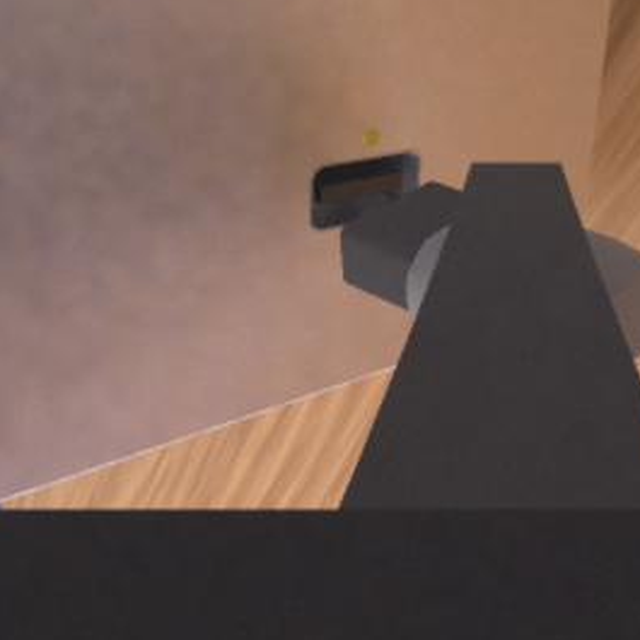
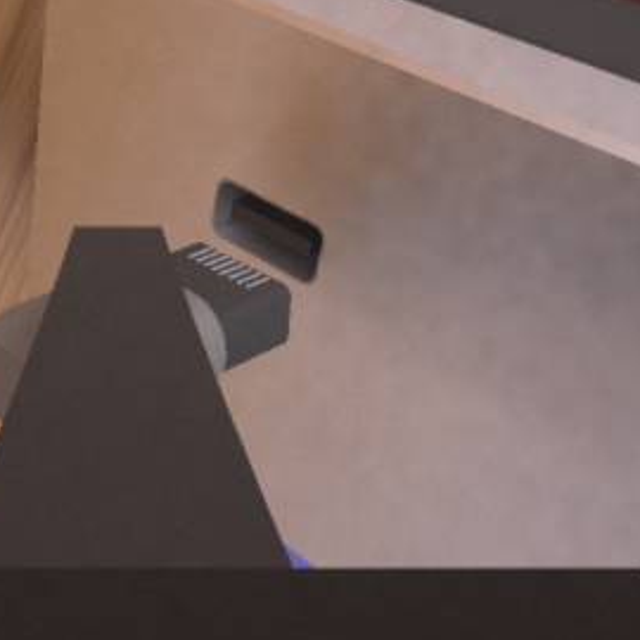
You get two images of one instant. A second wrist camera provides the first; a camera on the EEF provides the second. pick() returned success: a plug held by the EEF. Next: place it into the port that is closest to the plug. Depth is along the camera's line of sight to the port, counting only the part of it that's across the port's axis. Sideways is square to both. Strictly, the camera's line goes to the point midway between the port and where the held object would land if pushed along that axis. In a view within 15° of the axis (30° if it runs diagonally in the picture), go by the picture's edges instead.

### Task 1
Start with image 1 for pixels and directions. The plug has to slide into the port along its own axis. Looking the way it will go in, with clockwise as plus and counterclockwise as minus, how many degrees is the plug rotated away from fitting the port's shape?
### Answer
-9.2°
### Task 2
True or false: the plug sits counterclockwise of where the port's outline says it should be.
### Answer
True.
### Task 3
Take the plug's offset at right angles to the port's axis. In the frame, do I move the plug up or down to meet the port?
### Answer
up
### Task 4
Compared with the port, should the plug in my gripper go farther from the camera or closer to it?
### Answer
It should go farther from the camera.
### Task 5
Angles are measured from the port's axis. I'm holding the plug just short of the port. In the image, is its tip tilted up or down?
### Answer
Down
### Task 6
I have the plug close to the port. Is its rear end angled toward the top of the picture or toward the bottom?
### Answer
Top
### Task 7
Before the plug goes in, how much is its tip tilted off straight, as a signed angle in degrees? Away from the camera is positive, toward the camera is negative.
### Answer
-6.6°
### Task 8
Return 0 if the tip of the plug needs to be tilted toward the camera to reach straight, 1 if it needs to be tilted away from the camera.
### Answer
1
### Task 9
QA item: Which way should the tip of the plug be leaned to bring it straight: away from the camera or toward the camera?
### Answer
The tip should be leaned 6.6° away from the camera.
